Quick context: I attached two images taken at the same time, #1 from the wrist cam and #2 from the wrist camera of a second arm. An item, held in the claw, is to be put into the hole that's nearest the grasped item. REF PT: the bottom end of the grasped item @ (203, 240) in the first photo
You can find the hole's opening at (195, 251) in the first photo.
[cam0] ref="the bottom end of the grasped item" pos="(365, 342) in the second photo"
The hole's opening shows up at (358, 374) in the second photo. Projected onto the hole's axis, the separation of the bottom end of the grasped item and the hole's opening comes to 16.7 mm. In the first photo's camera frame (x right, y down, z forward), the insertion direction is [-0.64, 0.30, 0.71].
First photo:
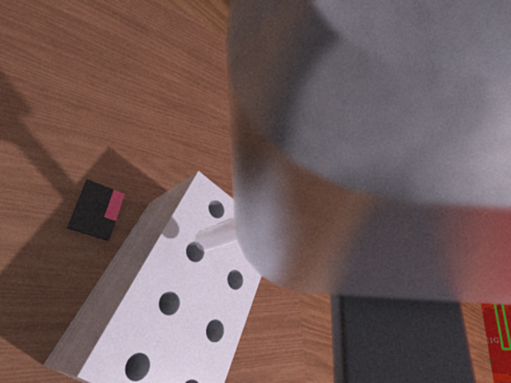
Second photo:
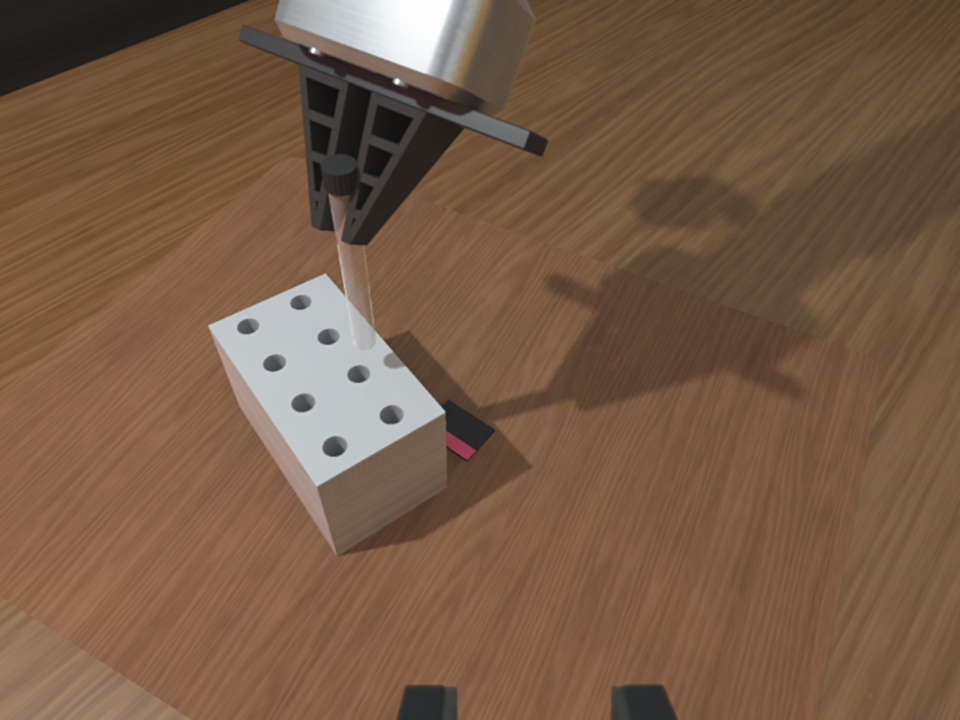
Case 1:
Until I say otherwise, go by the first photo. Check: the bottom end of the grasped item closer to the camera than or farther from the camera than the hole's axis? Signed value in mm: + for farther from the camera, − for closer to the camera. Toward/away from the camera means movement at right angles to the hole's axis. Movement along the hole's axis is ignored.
-4.4

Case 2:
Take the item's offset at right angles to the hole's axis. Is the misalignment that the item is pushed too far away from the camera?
No
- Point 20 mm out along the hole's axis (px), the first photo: (217, 244)
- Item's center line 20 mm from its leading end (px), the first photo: (228, 231)
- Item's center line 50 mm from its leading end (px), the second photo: (352, 255)
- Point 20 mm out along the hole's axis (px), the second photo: (353, 344)
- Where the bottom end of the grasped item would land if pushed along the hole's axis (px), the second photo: (368, 367)
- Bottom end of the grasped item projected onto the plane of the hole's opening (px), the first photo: (185, 247)
